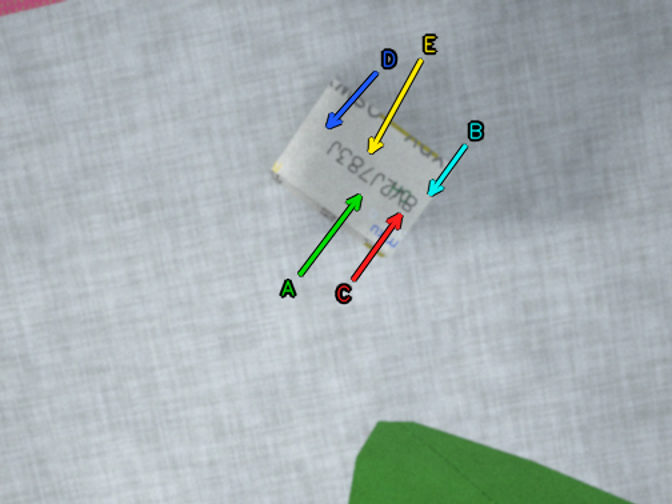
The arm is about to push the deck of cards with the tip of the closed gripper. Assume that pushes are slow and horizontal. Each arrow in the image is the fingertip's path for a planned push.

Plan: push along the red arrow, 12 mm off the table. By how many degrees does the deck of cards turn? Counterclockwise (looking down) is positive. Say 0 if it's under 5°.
25

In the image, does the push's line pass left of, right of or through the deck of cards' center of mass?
Right of it

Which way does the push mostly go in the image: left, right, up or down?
up

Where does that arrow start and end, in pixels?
From (353, 279) to (399, 215)
